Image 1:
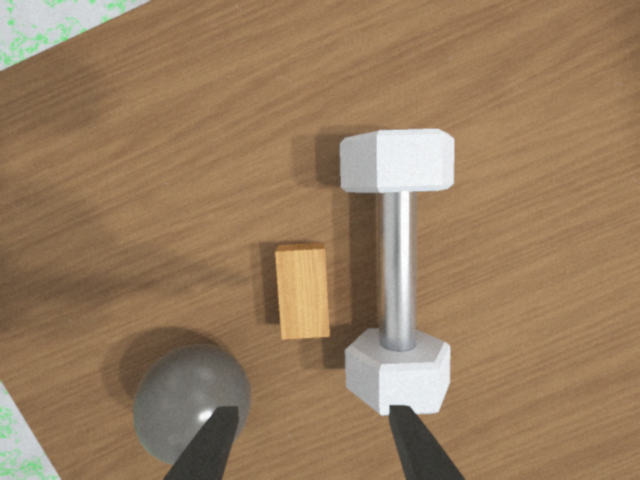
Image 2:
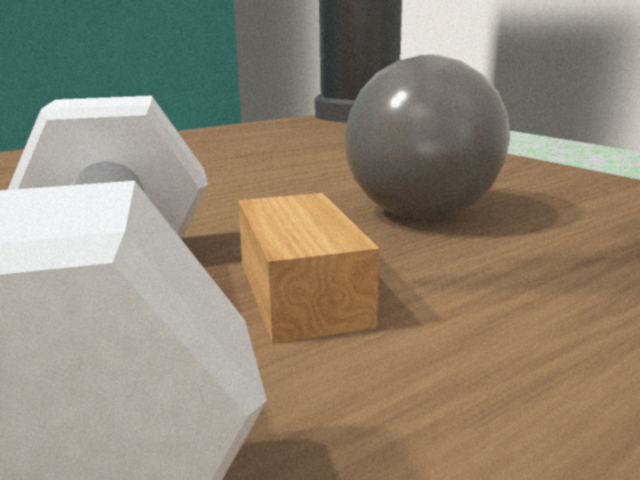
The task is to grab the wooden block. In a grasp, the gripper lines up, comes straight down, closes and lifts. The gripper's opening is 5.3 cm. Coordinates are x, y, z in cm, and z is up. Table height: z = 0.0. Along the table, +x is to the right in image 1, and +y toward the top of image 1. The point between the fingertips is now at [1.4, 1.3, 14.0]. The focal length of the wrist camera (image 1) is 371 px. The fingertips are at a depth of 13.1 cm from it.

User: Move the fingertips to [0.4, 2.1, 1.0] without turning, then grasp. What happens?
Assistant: It's held firmly, and lifts cleanly.

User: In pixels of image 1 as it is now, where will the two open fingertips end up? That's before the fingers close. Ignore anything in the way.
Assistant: [260, 287] and [337, 287]
